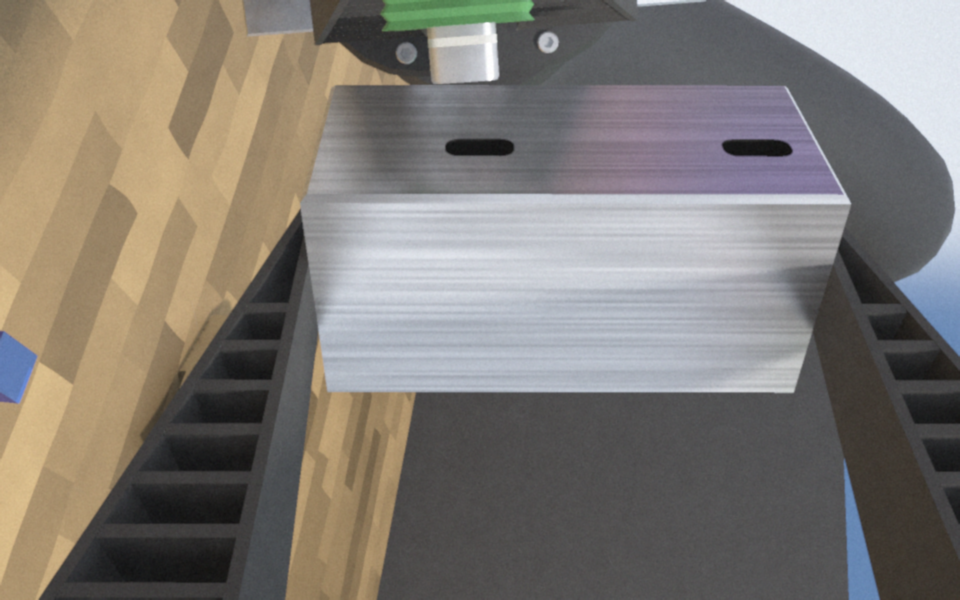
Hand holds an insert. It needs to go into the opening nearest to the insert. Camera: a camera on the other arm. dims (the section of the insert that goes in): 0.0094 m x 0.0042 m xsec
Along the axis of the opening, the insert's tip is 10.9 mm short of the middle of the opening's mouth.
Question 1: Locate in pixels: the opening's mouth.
(479, 147)

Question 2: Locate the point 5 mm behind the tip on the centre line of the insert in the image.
(462, 44)

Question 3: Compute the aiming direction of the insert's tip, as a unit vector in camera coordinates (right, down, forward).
[0.07, 0.96, 0.27]

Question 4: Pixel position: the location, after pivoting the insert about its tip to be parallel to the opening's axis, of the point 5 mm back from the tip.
(465, 47)

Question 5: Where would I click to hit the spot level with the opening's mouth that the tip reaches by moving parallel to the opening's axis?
(466, 149)

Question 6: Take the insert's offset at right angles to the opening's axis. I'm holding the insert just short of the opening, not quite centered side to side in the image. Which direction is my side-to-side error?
Leftward.

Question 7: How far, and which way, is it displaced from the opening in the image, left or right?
2 mm left

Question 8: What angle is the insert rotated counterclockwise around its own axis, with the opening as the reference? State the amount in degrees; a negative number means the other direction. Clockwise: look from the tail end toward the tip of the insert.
-5

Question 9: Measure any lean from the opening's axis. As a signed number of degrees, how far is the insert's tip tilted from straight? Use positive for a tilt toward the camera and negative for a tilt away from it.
+24°

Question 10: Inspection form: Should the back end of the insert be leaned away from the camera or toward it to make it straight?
The back end should be leaned 24° toward the camera.

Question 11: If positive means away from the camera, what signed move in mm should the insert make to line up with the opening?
+1 mm

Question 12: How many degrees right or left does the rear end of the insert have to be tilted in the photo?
4° right.
